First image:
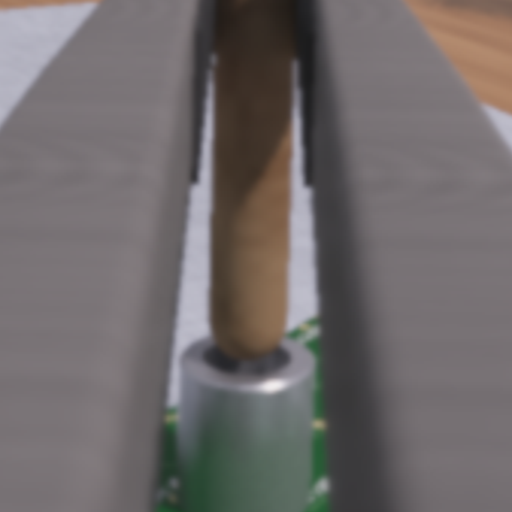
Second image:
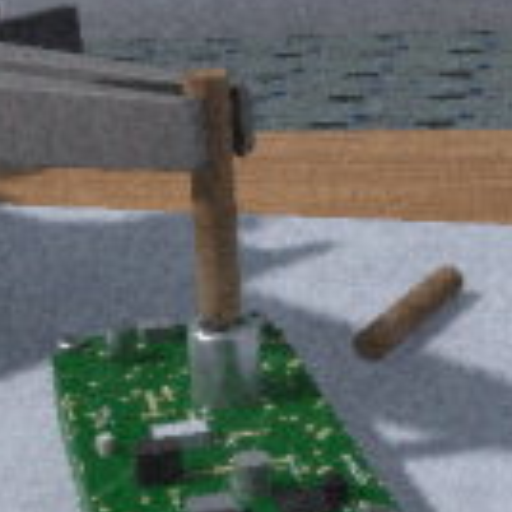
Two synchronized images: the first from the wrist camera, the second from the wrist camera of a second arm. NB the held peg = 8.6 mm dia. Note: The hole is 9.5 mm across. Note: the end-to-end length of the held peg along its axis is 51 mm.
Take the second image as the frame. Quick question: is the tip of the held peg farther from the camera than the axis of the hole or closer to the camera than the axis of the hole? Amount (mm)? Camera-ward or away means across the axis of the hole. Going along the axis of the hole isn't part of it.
0.1 mm farther
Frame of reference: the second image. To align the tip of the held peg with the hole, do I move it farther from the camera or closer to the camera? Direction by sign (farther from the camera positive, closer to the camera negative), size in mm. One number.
-0.1
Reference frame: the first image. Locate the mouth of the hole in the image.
[247, 356]
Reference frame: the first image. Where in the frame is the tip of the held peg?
[247, 356]
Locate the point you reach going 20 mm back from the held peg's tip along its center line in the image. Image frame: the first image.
[251, 176]
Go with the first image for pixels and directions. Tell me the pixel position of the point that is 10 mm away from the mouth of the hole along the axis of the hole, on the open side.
[249, 267]
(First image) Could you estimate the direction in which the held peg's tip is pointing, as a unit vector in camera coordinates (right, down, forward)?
[-0.03, 0.98, 0.17]
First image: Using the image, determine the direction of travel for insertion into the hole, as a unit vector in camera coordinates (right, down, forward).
[-0.03, 0.98, 0.17]
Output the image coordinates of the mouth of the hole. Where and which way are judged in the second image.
[222, 323]
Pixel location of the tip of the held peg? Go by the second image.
[221, 322]
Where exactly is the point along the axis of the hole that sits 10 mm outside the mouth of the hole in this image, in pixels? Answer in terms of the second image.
[219, 277]
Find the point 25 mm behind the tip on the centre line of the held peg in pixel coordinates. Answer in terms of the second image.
[214, 205]
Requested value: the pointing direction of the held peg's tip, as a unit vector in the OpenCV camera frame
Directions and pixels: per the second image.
[0.08, 0.90, 0.42]
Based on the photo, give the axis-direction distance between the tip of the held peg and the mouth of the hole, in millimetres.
0.2
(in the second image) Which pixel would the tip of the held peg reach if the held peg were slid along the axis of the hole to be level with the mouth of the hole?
[221, 323]
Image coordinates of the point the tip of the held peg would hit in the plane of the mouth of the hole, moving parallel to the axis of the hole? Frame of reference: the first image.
[247, 357]
